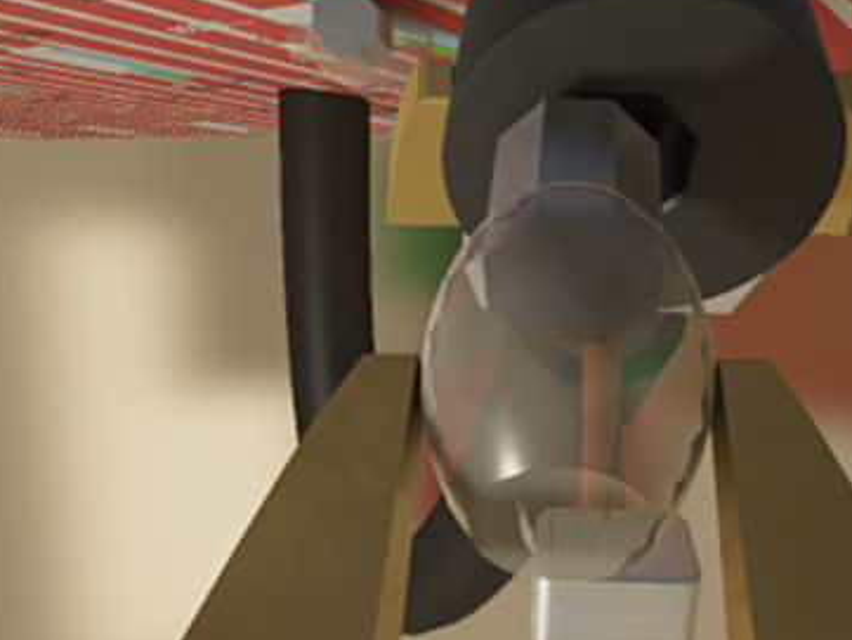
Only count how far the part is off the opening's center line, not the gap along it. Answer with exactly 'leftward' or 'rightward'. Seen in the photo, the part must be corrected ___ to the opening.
rightward
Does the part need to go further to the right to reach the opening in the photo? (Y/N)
Y
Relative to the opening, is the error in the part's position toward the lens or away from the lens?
Toward the lens
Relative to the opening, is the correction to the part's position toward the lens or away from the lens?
Away from the lens
